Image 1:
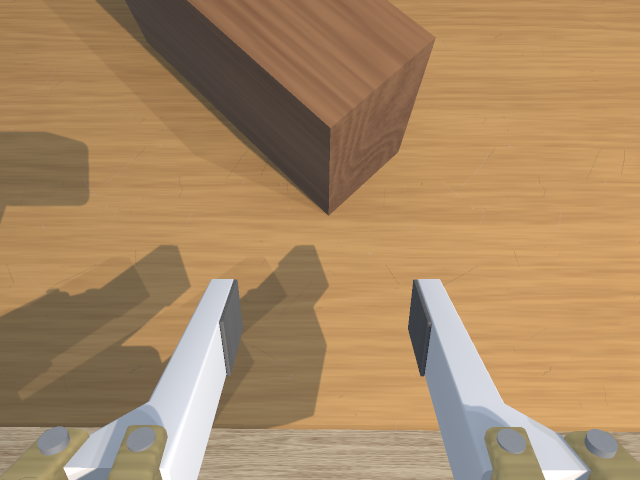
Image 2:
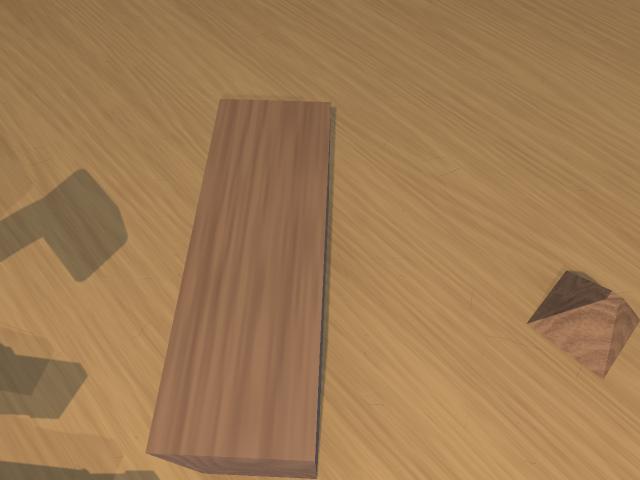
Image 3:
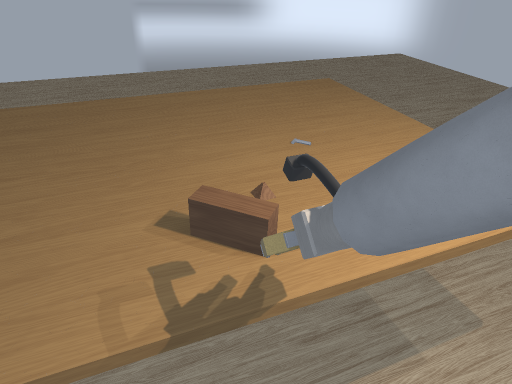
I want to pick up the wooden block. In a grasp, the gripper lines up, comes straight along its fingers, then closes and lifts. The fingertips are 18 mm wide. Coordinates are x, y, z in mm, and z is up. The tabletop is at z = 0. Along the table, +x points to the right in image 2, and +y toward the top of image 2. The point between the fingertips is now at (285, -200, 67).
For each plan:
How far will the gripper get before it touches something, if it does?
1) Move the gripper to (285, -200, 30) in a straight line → All the way
